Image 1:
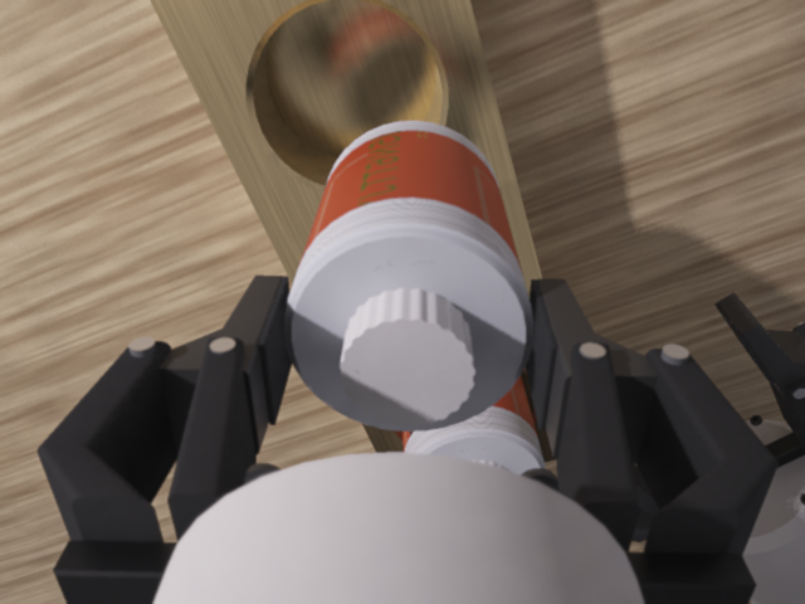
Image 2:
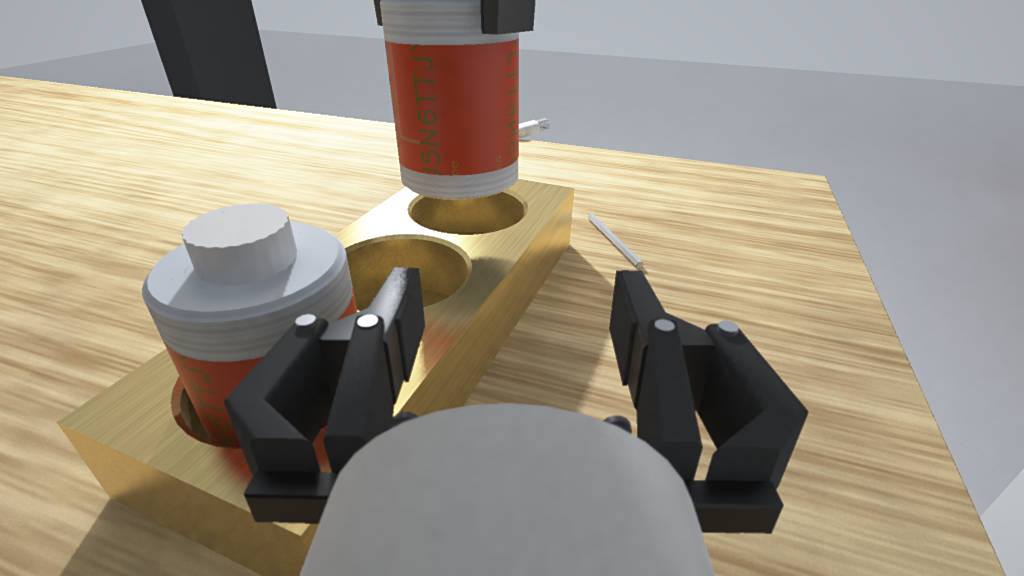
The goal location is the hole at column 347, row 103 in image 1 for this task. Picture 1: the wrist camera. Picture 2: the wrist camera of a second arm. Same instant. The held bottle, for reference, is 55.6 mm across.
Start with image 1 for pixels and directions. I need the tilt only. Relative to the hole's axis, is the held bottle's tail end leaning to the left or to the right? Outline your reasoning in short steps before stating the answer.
Leading end at (412, 205)
50 mm back along its center line: (410, 282)
If it were straight, that would be at (419, 287)
The difference has a component of 9.7 px to the left
At about 3.91 px/mm, that's 9.7 / 3.91 = 2.5 mm
Its tail end leans asin(2.5 / 50) = 3° that way, so its leading end points to the right
Answer: left
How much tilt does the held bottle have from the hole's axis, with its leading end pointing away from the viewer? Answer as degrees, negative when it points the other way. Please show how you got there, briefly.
Leading end at (412, 205)
50 mm back along its center line: (410, 282)
If it were straight, that would be at (419, 287)
The difference has a component of 4.3 px toward the viewer
At about 3.35 px/mm, that's 4.3 / 3.35 = 1.3 mm
Its tail end leans asin(1.3 / 50) = 1° that way, so its leading end points away from the viewer
Answer: 1
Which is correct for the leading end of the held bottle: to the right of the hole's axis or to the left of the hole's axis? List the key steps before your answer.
Leading end at (412, 205), hole at (347, 103)
Gap along the axis ≈ 28.7 mm
Pushed straight in, it lands at (409, 171)
Its miss has a component of 62.2 px to the right
Scale that way ≈ 2.9 px/mm
Offset = 62.2 / 2.9 = 21.4 mm
Answer: right
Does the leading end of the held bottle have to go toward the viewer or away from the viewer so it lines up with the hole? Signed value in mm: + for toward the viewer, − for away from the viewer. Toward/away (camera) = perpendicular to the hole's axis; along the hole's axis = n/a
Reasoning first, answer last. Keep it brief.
Image 1: leading end at (412, 205), hole at (347, 103)
Image 2: leading end at (460, 180), hole at (468, 206)
Let g be the gap along the axis, d the offset away from image 1's camera, and s the offset to the right in image 1
s ≈ 21.4 mm
In image 1 it looks 27.3 mm out along the axis: 0.28 g + 0.95 d - 0.16 s = 27.3
In image 2 it looks 12.6 mm out along the axis: 0.91 g - 0.28 d - 0.31 s = 12.6
Solving: g = 28.5 mm, d = 23.9 mm
Answer: 23.9
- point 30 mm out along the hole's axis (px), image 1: (343, 132)
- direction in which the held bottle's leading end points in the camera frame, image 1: [0.02, -0.52, 0.86]
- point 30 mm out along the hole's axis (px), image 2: (466, 154)
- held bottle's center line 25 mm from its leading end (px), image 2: (457, 126)
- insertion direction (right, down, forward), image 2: [-0.01, 0.83, 0.56]
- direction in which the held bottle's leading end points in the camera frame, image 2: [0.00, 0.86, 0.51]
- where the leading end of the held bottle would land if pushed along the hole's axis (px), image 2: (462, 233)
